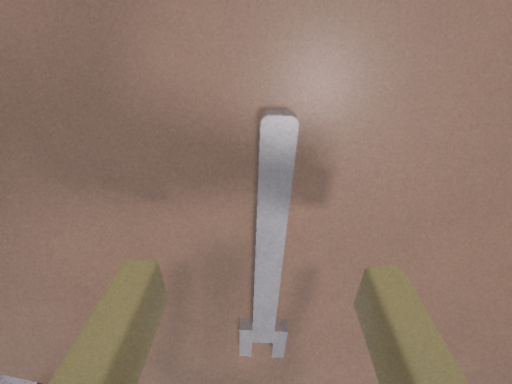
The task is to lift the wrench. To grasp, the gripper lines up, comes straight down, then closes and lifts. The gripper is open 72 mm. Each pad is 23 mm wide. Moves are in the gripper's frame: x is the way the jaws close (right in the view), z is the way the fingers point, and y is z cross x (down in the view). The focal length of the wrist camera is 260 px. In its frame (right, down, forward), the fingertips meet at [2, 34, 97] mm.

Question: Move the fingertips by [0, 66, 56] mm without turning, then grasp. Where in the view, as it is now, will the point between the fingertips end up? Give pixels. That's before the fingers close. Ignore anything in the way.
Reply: [261, 279]

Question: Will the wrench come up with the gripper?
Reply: Yes.
